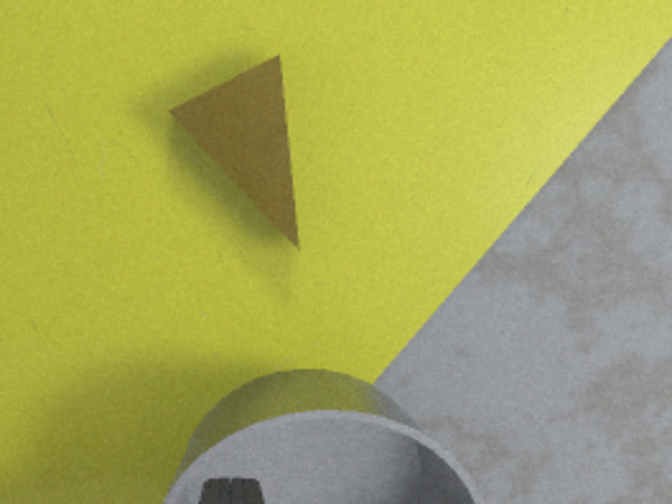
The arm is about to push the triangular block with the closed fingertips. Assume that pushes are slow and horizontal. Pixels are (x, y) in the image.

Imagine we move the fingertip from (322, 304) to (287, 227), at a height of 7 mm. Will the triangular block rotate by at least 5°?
No.
